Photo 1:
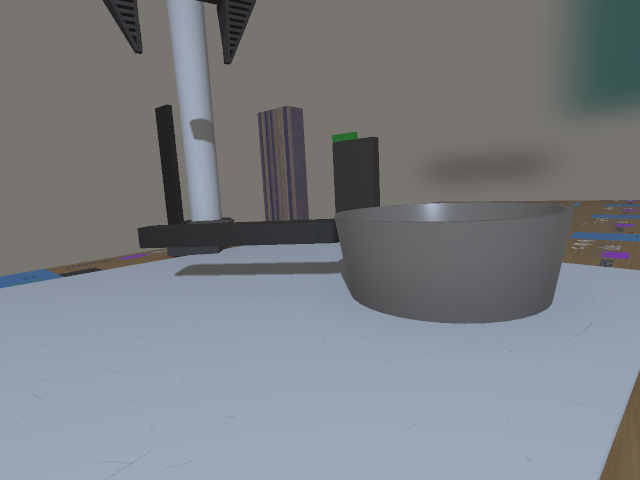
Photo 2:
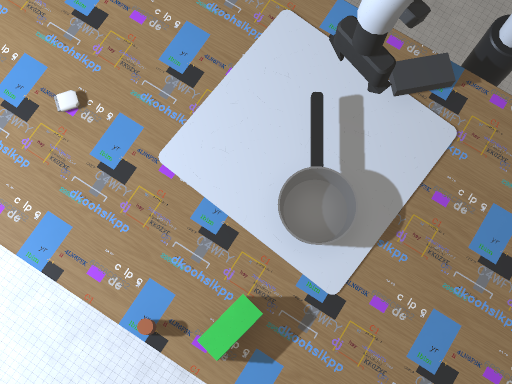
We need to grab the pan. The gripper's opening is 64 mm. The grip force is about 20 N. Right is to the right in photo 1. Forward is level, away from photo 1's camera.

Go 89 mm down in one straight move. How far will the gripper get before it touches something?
All the way
